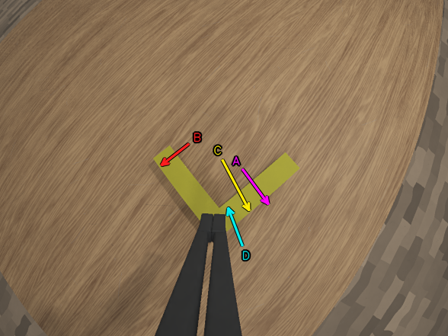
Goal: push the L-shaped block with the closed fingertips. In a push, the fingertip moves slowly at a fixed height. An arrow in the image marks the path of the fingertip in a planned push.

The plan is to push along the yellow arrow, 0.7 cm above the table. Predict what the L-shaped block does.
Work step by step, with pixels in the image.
The push goes from [222, 160] to [248, 209].
In the image, it goes mostly down.
The center of mass is at [223, 191].
The push's line passes right of the center of mass.
Pushing down, right of the center of mass, turns it clockwise.
Answer: It slides, and turns clockwise by about 20° (seen from above).
